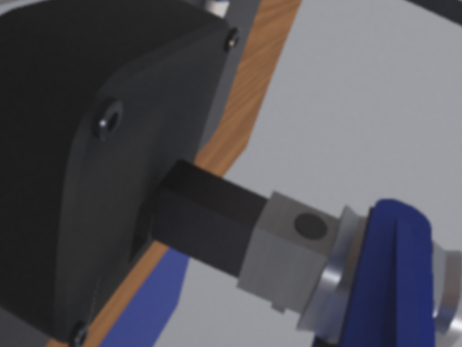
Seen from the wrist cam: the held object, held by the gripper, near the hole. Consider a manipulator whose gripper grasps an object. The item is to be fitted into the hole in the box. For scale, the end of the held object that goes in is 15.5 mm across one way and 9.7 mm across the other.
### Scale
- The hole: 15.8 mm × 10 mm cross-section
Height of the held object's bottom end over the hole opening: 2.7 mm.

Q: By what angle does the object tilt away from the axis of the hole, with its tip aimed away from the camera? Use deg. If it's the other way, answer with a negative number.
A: 0
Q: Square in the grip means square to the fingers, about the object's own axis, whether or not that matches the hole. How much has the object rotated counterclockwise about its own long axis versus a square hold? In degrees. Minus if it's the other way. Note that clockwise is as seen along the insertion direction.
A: 10
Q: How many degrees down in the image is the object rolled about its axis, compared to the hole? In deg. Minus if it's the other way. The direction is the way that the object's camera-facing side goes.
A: 11
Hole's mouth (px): [143, 224]
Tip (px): [163, 198]
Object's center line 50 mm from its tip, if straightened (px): [386, 294]
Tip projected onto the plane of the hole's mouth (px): [152, 192]
